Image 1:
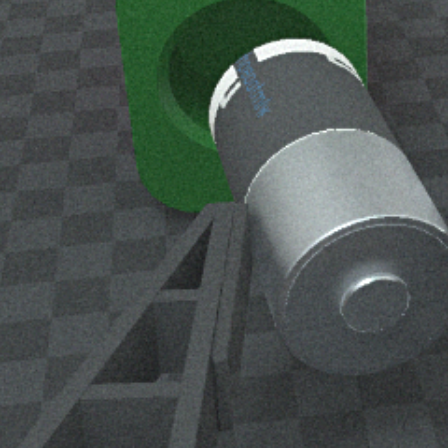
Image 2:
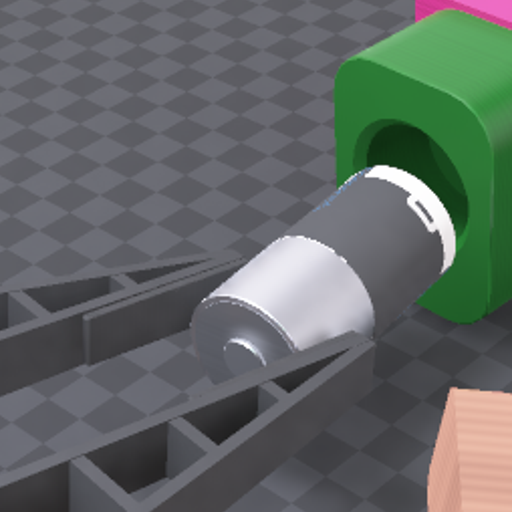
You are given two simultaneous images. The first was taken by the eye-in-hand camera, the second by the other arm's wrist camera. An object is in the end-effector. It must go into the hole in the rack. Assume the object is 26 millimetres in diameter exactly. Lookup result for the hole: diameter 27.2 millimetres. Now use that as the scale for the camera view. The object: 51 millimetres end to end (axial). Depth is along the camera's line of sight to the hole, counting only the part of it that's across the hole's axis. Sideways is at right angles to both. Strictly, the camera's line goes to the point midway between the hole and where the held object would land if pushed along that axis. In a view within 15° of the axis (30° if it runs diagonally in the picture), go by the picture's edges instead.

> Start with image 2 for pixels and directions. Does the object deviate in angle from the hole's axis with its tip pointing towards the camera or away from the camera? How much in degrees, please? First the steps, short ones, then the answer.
Tip at (399, 224)
50 mm back along its center line: (247, 359)
If it were straight, that would be at (212, 341)
The difference has a component of 17.0 px towards the camera
At about 2.9 px/mm, that's 17.0 / 2.9 = 5.9 mm
Its back end leans asin(5.9 / 50) = 7° that way, so its tip points away from the camera
=> 7 degrees away
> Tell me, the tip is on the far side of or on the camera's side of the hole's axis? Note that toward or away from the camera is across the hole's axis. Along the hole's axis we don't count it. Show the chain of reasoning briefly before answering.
Image 2: tip at (399, 224), hole at (409, 190)
Image 1: tip at (286, 108), hole at (247, 78)
Let g be the gap along the axis, d the offset away from image 2's camera, and s the offset downward in image 2
s ≈ 4.6 mm
In image 2 it looks 5.3 mm out along the axis: 0.78 g + 0.63 d - 0.01 s = 5.3
In image 1 it looks 6.1 mm across the axis (right is positive): -0.7 d + 0.71 s = 6.1
Solving: g = 10.1 mm, d = -4.0 mm
=> Camera's side
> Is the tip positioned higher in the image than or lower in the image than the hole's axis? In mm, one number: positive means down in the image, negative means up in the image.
4.6
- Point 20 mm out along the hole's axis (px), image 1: (251, 141)
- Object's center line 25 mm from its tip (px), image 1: (324, 192)
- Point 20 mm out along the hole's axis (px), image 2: (341, 232)
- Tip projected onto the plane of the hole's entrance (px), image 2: (433, 203)
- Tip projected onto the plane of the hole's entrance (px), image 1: (283, 78)
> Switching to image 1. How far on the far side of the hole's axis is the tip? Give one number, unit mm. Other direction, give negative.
0.5
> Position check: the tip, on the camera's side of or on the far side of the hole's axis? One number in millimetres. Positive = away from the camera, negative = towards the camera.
0.5
